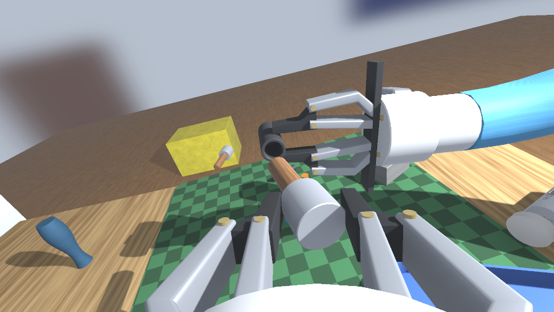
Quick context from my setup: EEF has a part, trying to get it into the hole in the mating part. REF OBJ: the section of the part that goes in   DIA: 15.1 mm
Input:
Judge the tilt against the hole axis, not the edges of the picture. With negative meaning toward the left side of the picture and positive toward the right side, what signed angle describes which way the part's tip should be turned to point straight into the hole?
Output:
+10°
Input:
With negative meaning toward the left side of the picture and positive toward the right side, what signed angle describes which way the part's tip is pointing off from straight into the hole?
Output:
-10°
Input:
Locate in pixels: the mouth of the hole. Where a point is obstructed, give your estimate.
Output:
(273, 150)
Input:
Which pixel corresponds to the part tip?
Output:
(276, 165)
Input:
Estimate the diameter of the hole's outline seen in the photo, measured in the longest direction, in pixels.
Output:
18
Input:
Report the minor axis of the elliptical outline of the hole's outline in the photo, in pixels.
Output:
16
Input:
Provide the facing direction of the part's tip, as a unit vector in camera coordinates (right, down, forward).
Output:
[-0.29, -0.35, 0.89]
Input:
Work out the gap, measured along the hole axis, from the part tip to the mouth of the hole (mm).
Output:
23.8
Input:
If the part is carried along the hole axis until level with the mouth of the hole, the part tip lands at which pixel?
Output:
(273, 152)
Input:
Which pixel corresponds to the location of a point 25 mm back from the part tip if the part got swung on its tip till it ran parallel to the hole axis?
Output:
(281, 181)
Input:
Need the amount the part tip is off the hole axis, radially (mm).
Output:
2.1
